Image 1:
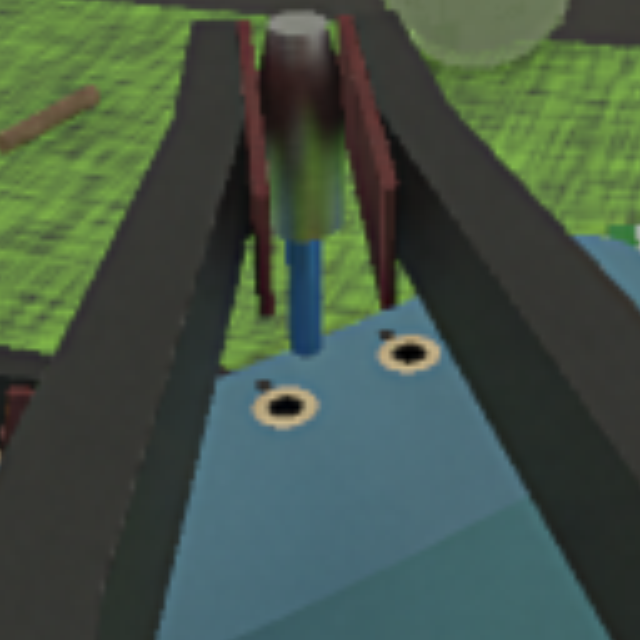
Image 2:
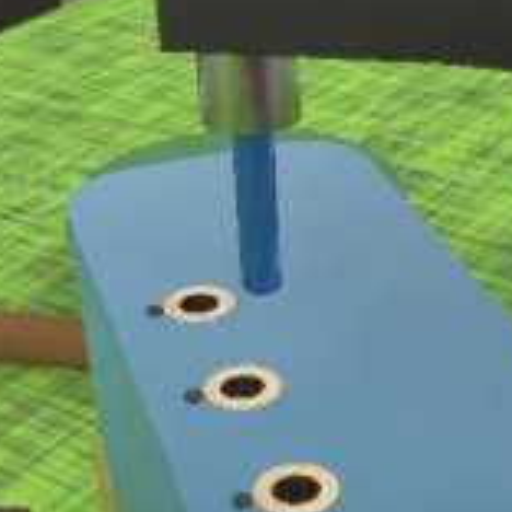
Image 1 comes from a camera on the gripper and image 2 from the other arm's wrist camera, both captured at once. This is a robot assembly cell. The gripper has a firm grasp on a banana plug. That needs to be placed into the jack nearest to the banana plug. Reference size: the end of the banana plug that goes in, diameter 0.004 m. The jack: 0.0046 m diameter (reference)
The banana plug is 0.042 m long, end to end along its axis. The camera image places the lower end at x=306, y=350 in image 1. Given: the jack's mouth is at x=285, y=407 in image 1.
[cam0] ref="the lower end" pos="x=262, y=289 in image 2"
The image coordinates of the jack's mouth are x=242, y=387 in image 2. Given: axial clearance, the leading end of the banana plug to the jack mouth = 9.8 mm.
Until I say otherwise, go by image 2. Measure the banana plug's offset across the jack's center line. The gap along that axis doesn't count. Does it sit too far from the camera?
Yes.
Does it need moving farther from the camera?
No.
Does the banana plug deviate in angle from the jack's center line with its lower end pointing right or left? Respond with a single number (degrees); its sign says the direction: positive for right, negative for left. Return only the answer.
-1
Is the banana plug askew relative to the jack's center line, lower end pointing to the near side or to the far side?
Near side
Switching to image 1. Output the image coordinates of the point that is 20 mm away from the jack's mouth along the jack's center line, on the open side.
x=272, y=271
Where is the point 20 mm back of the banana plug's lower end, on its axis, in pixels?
x=302, y=204
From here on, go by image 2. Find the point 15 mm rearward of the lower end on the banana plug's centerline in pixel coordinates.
x=253, y=147
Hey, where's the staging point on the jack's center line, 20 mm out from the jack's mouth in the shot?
x=227, y=209
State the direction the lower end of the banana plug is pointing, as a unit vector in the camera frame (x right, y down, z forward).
[0.04, 0.87, 0.49]
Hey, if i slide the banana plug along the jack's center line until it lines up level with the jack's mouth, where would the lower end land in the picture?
x=268, y=372
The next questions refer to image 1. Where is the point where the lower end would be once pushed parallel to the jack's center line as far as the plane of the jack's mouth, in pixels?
x=311, y=414
